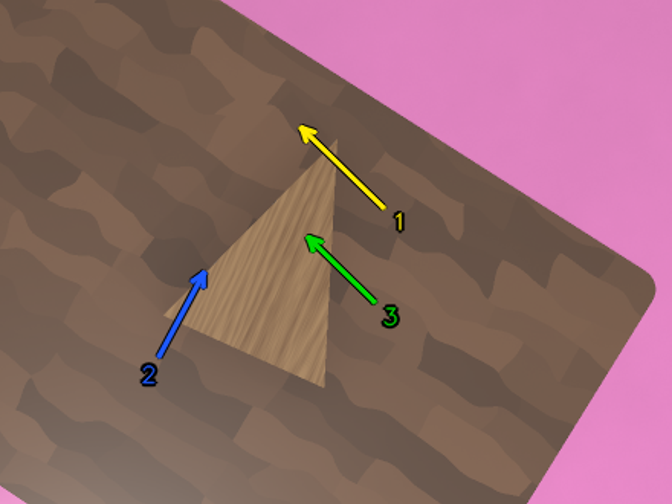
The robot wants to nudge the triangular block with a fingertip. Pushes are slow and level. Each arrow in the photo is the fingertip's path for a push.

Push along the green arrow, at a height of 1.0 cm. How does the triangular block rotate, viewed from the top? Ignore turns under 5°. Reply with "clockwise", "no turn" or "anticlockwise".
anticlockwise
